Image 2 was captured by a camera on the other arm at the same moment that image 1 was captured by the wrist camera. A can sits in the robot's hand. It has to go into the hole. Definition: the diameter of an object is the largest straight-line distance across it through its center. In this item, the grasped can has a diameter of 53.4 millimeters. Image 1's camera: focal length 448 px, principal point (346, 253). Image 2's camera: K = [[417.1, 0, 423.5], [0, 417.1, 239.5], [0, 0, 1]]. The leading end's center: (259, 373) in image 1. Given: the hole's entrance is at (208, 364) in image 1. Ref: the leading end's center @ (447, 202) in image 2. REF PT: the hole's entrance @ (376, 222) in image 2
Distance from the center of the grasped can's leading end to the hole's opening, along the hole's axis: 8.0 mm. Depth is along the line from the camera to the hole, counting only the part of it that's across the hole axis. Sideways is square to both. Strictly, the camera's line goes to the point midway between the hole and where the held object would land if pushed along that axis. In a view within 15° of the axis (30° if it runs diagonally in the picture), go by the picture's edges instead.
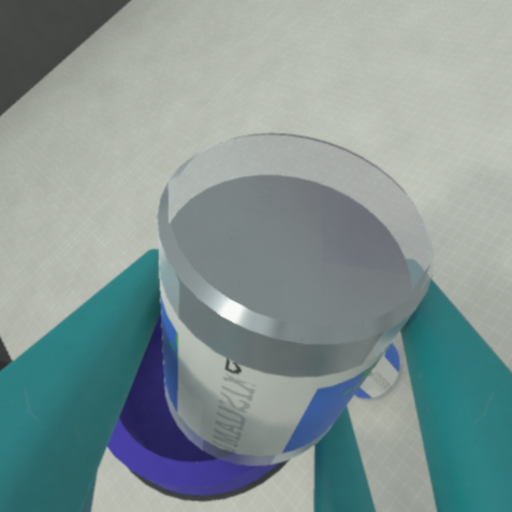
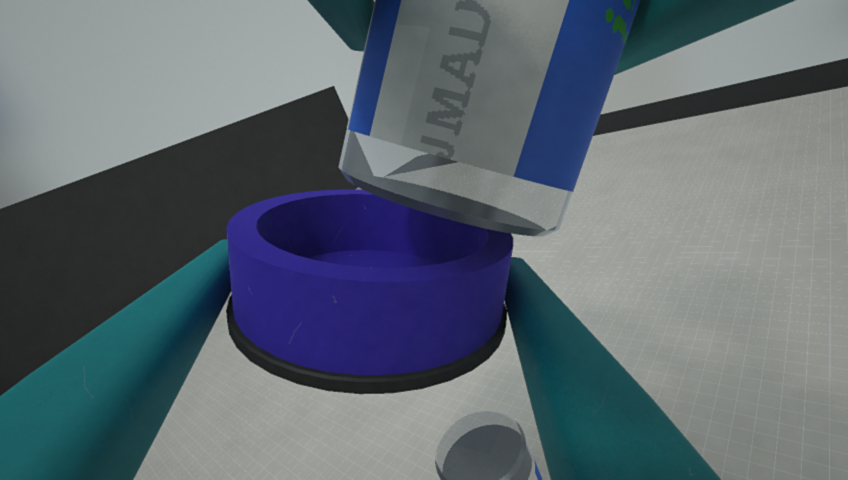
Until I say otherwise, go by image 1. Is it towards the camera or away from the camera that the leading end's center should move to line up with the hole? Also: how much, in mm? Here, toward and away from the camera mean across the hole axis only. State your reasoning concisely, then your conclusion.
Image 1: leading end at (259, 373), hole at (208, 364)
Image 2: leading end at (447, 202), hole at (376, 222)
Let g be the gap along the axis, d the offset away from image 1's camera, and s the offset to the right in image 1
s ≈ 13.6 mm
In image 1 it looks -9.0 mm out along the axis: 0.39 g + 0.92 d - 0.1 s = -9.0
In image 2 it looks 5.6 mm out along the axis: 0.95 g + 0.29 d + 0.1 s = 5.6
Solving: g = 8.0 mm, d = -11.7 mm
So: away, 11.7 mm
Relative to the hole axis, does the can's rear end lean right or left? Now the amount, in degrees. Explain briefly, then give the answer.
Leading end at (259, 373)
50 mm back along its center line: (289, 275)
If it were straight, that would be at (244, 292)
The difference has a component of 48.8 px right
At about 4.64 px/mm, that's 48.8 / 4.64 = 10.5 mm
Its rear end leans asin(10.5 / 50) = 12° that way, so its leading end points left
So: right, 12 degrees
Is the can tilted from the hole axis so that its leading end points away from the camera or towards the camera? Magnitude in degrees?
towards, 2 degrees
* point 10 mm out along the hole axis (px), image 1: (203, 352)
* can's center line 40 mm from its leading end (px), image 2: (496, 27)
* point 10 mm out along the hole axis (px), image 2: (378, 183)
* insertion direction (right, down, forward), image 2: [-0.08, 0.94, 0.34]
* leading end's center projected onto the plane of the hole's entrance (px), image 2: (443, 233)
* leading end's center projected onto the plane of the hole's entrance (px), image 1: (260, 382)
